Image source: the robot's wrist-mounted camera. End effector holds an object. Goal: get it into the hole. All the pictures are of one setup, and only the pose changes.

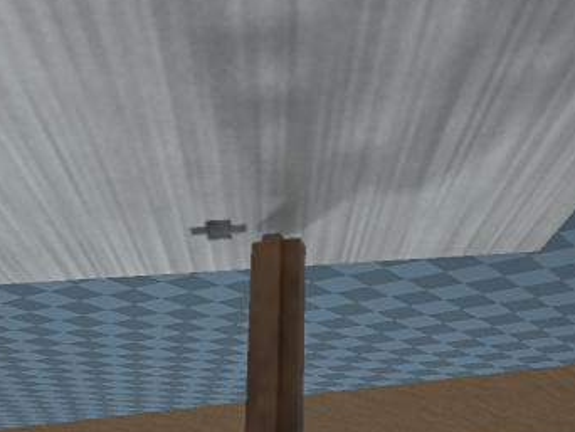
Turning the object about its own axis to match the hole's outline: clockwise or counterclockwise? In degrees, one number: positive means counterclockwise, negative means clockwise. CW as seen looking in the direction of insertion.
-18
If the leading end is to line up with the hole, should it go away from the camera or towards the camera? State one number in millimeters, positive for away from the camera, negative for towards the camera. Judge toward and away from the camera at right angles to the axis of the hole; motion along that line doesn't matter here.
-0.3
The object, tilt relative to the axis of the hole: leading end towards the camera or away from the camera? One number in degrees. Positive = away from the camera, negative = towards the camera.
3
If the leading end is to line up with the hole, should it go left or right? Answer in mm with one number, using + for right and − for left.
-8.8
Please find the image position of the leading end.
(278, 242)

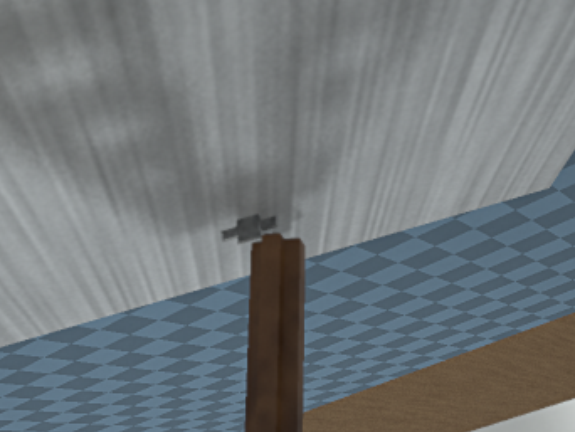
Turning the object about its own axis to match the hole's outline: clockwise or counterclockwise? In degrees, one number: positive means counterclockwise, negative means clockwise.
-17
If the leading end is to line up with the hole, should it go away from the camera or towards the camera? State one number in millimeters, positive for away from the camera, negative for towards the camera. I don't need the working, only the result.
-2.6
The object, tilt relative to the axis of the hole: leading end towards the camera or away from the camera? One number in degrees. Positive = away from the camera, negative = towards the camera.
3
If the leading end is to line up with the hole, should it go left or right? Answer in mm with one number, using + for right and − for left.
-3.4
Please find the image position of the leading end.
(278, 242)

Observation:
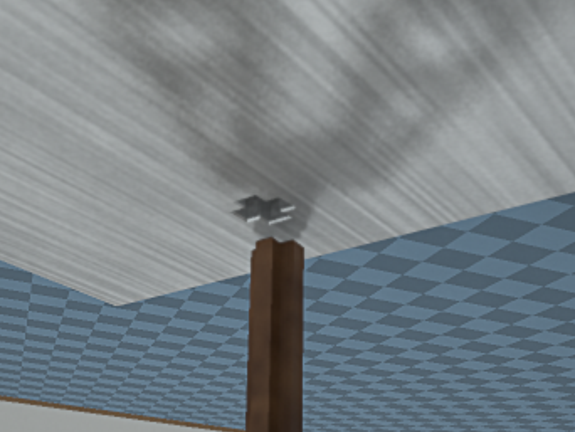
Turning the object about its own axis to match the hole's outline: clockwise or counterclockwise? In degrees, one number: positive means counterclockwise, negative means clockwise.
4
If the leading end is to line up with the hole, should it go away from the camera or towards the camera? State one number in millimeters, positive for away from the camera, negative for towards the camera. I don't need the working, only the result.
-8.0
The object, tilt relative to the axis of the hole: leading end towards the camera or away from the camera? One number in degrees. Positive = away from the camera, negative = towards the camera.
2
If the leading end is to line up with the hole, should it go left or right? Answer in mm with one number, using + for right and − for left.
-2.4
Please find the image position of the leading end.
(277, 246)

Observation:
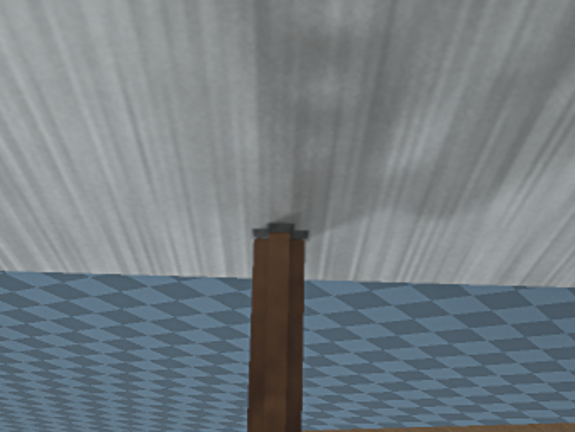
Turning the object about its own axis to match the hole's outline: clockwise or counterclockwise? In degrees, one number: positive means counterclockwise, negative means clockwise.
0
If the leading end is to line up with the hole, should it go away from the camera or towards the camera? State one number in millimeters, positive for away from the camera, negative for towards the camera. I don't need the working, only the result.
0.0
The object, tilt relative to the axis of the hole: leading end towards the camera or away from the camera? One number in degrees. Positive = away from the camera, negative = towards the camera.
0
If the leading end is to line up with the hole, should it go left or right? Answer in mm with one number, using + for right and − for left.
0.2
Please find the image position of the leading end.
(279, 241)

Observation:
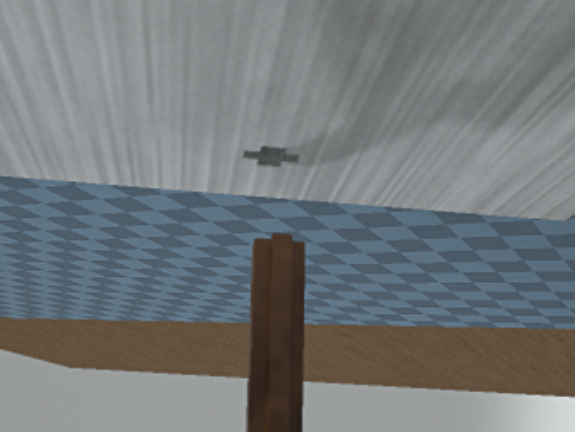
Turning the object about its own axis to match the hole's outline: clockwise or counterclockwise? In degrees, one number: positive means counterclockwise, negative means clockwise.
2
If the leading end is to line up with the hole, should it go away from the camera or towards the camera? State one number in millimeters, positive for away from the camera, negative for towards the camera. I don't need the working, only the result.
-2.4
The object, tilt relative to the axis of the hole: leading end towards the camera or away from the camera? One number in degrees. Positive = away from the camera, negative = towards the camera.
8
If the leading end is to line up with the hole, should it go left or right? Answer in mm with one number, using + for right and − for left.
-1.7
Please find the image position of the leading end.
(278, 242)

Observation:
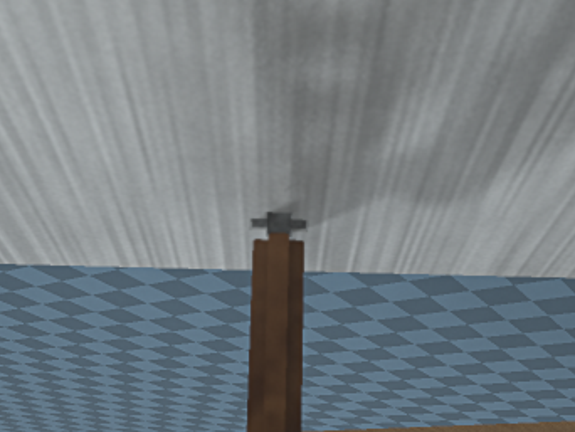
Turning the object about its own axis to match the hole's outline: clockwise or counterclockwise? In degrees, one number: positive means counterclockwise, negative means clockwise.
0
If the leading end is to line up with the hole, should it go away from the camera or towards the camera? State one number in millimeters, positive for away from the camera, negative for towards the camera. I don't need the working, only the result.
0.0
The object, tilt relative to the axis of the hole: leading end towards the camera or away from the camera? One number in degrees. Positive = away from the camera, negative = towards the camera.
0
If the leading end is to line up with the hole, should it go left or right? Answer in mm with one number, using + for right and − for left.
0.0
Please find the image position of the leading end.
(278, 242)

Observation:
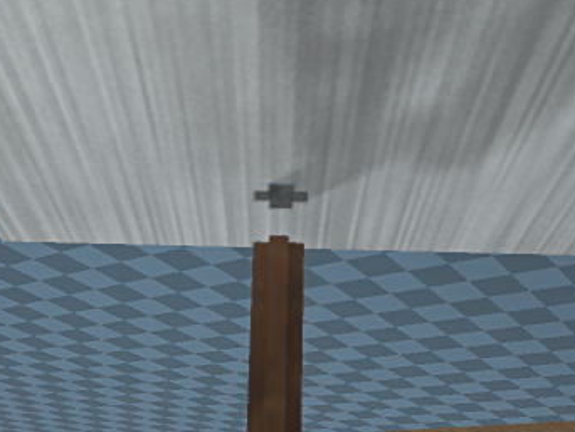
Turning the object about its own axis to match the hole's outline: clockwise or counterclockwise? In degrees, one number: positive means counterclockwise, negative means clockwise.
0
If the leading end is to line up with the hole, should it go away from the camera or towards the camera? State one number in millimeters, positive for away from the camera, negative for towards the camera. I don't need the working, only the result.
0.2
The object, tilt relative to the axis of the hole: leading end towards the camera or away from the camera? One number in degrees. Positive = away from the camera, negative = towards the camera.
0
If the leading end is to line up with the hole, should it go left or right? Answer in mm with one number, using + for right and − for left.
0.2
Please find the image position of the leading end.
(278, 245)

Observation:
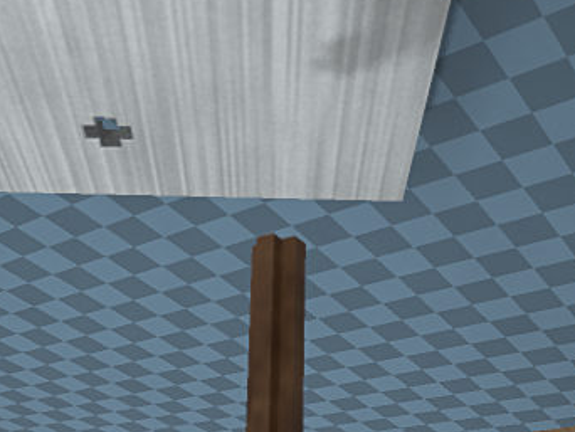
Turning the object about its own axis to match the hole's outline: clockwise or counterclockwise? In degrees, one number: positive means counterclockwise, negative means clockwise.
-32
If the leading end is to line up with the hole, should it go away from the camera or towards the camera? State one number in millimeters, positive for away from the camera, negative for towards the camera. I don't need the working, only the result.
14.5
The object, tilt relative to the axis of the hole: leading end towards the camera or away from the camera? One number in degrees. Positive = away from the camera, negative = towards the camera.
-8
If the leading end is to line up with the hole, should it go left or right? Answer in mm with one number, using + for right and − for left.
-28.6
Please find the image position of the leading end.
(278, 242)
